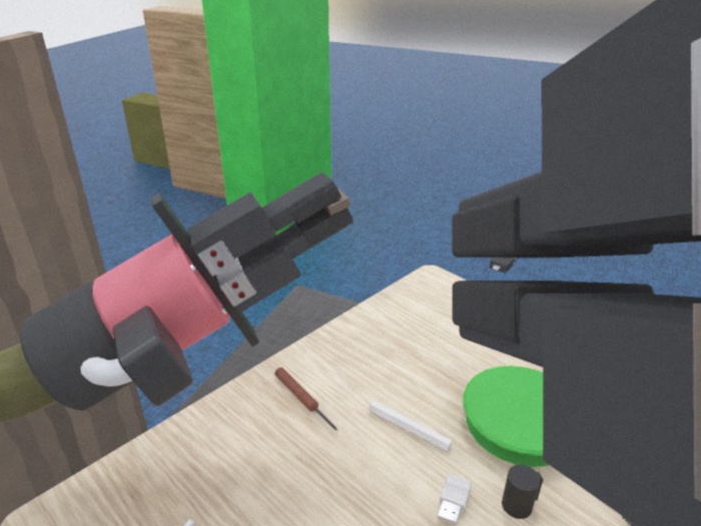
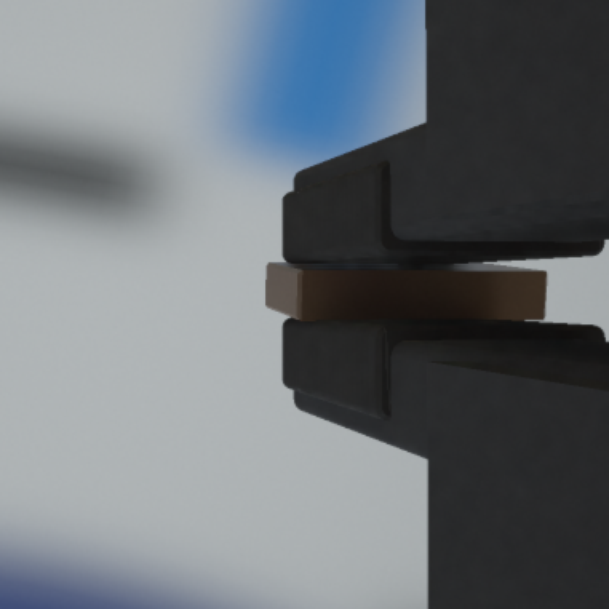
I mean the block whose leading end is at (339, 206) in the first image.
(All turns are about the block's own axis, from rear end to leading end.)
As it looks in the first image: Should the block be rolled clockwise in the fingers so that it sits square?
No
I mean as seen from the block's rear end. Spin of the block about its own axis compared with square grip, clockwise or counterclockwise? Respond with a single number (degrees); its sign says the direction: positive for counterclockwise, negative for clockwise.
6
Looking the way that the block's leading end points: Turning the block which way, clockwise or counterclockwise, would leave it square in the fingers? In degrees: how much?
6 deg clockwise
